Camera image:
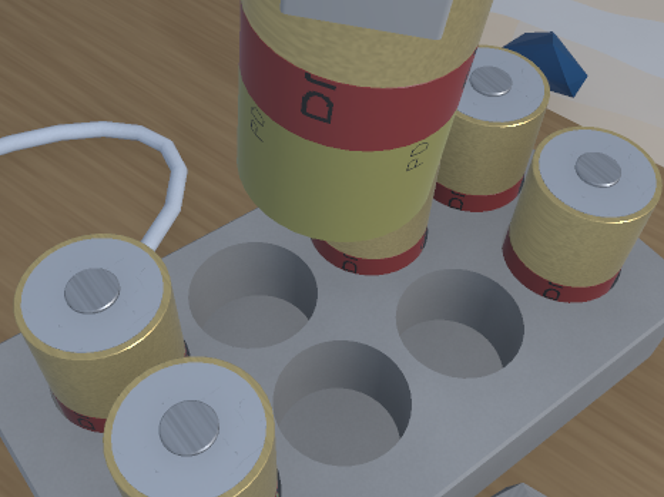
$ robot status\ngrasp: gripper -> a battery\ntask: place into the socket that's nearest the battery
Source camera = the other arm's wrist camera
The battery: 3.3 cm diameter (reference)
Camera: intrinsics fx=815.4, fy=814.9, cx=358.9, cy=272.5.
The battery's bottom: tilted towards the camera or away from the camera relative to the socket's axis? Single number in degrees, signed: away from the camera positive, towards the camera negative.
2
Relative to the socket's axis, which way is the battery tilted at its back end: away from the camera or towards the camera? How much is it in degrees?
towards, 2°
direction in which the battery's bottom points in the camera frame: [-0.14, 0.55, 0.83]
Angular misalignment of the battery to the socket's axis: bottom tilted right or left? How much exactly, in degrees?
left, 4°
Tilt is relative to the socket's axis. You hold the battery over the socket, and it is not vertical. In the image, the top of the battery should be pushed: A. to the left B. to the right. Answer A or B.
A
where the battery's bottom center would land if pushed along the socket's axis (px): (322, 389)
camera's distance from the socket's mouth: 20.5 cm
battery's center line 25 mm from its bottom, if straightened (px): (342, 43)
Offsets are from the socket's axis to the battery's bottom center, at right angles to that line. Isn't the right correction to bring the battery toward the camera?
Yes
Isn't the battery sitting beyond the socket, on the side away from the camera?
Yes
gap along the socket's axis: 82 mm
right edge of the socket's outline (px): (411, 405)
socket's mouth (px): (342, 400)
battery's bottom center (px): (335, 163)
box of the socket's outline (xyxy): [272, 340, 411, 466]
